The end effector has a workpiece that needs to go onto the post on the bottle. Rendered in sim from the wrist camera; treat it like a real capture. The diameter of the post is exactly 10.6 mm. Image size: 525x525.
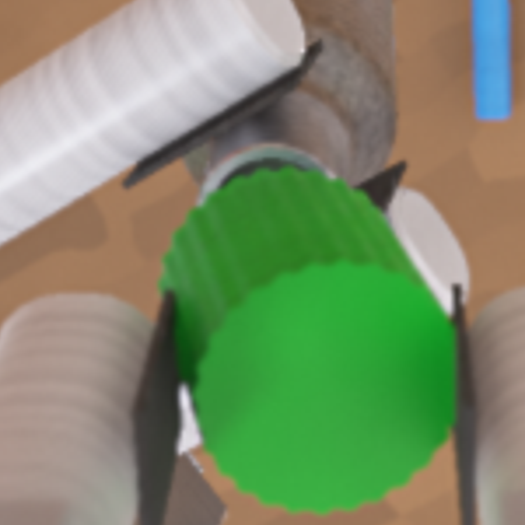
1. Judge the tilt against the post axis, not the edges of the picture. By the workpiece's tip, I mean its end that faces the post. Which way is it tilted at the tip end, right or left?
left

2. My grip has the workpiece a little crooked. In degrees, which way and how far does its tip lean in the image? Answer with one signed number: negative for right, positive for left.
13°

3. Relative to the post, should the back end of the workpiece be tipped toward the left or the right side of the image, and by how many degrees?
Toward the left side, 13 degrees

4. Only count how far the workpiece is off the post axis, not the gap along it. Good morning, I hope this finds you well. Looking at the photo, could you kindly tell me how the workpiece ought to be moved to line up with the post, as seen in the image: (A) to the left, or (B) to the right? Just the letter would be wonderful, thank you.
A

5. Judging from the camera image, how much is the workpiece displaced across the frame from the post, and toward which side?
1.2 mm toward the right
